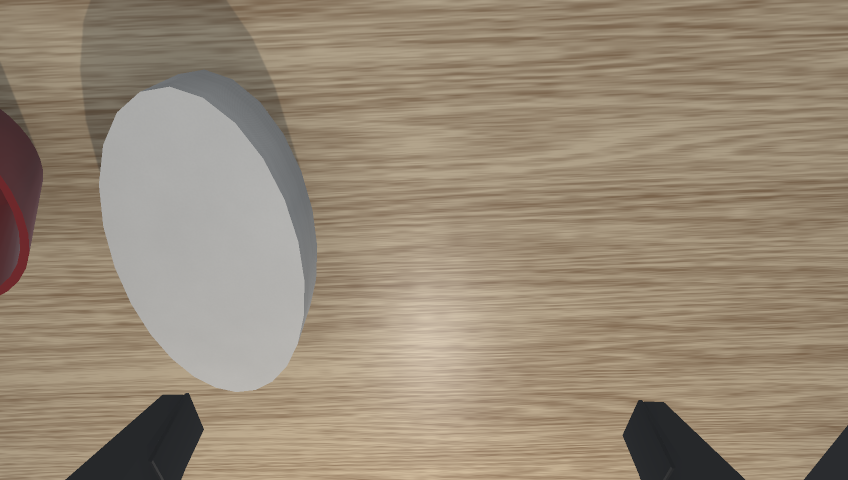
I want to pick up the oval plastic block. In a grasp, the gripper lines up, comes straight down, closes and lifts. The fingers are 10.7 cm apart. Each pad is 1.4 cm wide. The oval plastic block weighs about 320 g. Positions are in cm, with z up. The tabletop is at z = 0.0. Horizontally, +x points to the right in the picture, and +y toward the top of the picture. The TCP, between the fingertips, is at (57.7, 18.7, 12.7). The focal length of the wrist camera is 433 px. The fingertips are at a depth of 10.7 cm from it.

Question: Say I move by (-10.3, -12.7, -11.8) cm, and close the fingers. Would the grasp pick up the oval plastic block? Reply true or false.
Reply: false

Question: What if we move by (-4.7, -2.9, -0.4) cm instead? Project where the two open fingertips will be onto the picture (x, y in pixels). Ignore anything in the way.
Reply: (68, 461) and (438, 465)

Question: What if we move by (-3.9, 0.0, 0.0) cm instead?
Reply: (37, 411) and (471, 417)

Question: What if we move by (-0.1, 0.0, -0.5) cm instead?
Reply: (201, 394) and (618, 401)

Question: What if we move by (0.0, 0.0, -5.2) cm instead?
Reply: (263, 280) and (570, 286)
